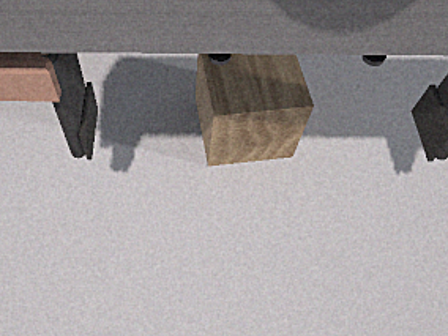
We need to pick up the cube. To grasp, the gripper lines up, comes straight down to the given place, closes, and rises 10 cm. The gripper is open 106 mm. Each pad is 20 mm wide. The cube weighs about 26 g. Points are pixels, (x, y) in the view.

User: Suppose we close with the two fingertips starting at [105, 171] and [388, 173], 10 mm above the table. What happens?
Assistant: It slips out as the fingers close.
